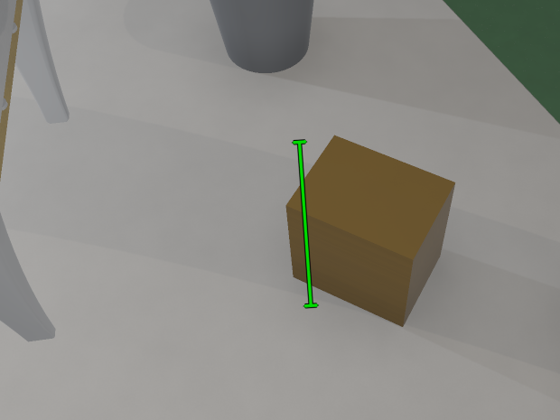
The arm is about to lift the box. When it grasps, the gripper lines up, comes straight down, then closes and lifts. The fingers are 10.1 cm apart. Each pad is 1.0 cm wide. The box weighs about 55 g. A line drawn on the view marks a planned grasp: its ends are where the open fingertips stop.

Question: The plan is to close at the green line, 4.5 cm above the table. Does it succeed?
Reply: No.
